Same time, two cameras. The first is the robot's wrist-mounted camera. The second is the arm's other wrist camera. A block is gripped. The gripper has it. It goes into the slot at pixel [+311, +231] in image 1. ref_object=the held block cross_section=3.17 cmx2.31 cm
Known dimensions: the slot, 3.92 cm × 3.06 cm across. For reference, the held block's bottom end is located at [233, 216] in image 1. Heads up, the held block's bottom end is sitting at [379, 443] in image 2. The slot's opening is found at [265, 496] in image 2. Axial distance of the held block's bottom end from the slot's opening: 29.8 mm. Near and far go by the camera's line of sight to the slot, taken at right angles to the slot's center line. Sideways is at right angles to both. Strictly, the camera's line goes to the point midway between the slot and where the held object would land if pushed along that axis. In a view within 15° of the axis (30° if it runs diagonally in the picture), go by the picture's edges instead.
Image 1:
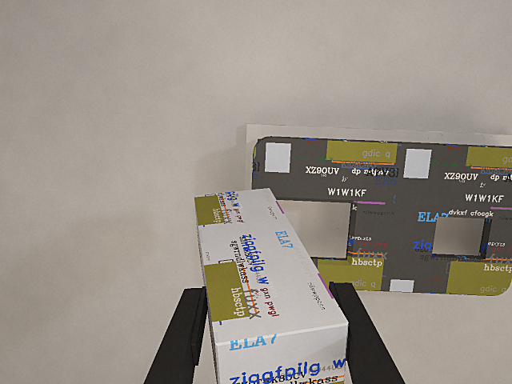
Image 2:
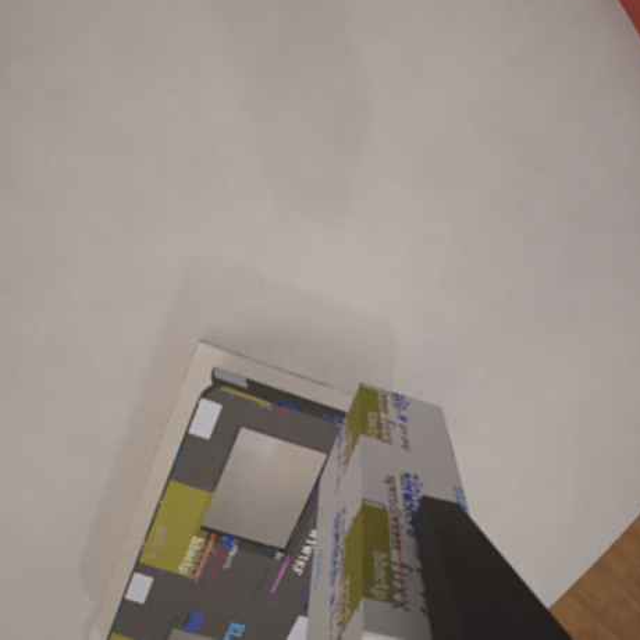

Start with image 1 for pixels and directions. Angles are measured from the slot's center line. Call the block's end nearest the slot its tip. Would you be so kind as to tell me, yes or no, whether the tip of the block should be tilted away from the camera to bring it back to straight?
Yes
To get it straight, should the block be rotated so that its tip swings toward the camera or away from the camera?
Away from the camera
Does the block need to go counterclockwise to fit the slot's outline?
No
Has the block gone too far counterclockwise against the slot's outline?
Yes
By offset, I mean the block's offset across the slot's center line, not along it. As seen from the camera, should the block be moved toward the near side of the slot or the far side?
far
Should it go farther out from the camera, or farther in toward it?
Farther out from the camera, 21.3 mm.
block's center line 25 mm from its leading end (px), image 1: [242, 245]
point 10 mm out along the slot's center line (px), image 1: [314, 238]
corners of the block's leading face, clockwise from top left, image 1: [194, 195], [268, 188], [269, 235], [199, 243]
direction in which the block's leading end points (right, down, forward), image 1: [-0.19, -0.38, 0.91]
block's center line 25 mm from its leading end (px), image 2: [383, 495]
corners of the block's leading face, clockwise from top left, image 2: [360, 383], [439, 406], [396, 497], [322, 476]
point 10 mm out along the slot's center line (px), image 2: [268, 511]
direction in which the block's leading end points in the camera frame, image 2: [0.09, -0.25, 0.96]
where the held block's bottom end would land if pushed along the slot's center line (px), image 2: [354, 406]
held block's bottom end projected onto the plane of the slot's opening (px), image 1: [237, 199]
